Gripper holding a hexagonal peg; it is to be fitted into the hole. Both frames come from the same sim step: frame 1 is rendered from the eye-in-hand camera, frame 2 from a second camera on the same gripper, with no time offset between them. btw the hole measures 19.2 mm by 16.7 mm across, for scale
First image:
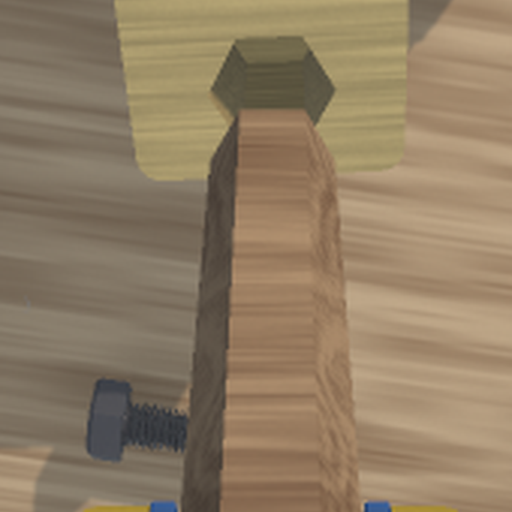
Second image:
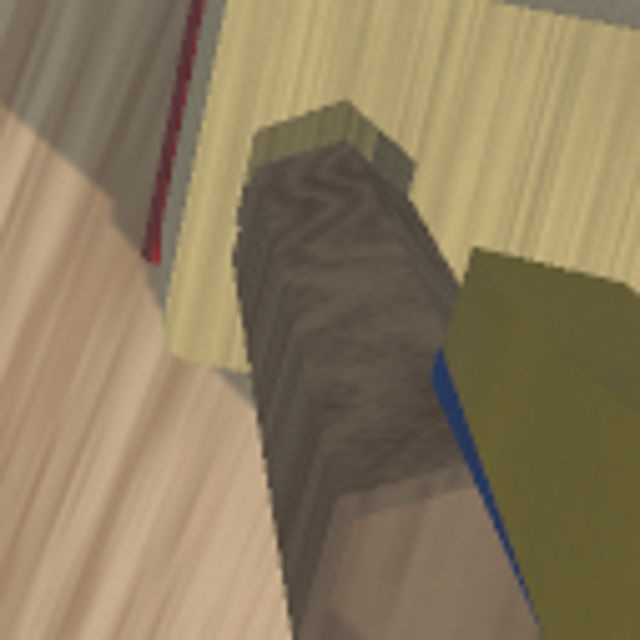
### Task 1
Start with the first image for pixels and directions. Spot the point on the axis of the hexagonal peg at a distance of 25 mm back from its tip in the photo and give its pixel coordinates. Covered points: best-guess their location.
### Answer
[272, 254]

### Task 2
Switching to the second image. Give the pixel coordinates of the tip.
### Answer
[321, 228]

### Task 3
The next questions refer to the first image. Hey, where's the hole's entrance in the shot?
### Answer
[271, 92]

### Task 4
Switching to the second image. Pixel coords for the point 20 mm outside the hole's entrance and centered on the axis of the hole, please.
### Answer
[343, 239]

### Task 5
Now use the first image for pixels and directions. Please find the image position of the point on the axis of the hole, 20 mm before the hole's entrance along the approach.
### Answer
[271, 156]

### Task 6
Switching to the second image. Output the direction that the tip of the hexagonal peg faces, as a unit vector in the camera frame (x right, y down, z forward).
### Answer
[0.00, -0.35, 0.94]

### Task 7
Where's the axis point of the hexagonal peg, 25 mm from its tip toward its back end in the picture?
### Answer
[346, 298]

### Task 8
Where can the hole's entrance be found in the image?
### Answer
[325, 193]

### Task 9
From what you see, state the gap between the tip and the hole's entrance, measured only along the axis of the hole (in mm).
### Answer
16.9

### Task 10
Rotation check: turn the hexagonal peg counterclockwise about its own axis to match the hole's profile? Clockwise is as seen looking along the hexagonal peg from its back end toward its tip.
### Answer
yes

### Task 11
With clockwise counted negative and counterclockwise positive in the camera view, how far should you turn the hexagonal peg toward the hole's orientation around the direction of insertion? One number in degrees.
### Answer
+3°

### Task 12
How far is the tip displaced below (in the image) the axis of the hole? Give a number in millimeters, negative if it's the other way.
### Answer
-0.3

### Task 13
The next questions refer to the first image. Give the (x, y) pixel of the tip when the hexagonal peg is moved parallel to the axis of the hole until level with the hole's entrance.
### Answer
[272, 104]

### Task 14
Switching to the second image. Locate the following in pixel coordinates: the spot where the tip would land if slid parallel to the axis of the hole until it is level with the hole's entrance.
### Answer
[307, 190]

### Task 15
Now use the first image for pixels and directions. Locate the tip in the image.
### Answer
[272, 157]
